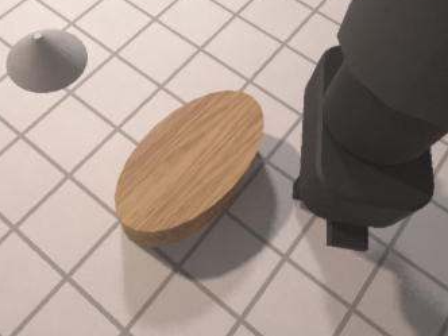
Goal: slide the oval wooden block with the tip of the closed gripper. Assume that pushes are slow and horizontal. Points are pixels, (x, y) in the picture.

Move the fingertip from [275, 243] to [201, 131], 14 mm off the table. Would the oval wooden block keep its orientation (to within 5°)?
No
